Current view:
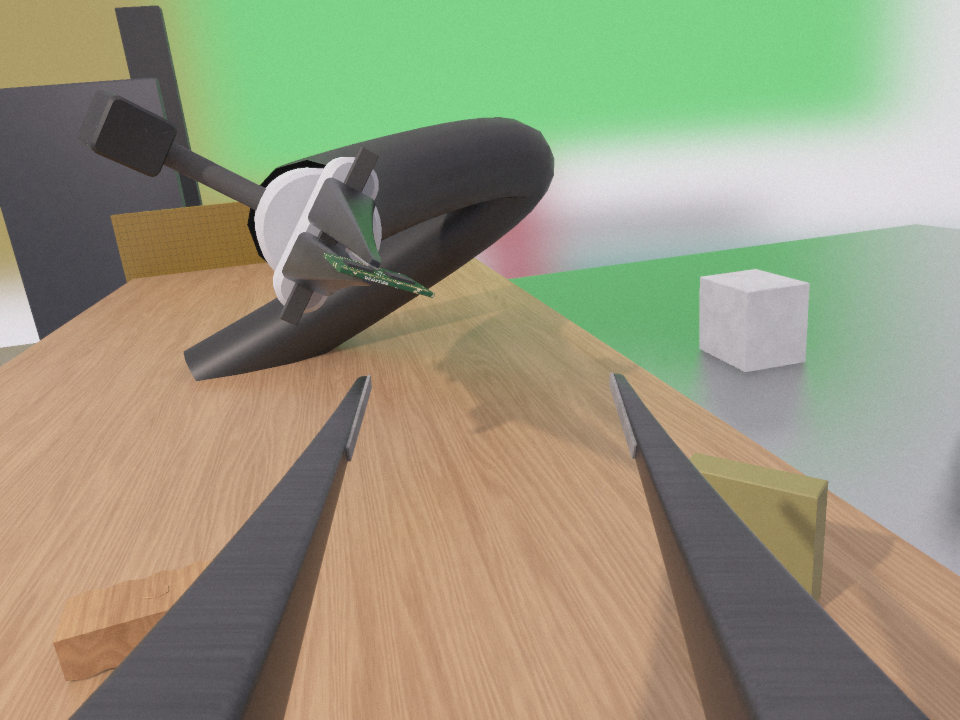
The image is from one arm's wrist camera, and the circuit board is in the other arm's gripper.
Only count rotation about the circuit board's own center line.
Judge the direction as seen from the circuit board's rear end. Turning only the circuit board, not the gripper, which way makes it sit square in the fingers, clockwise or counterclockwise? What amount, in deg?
Counterclockwise, 10 degrees

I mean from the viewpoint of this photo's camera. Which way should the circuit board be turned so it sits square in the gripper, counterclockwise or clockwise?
Clockwise

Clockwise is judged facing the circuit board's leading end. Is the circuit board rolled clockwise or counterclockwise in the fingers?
Counterclockwise

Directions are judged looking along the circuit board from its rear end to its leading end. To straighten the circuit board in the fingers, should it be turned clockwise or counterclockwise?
Counterclockwise
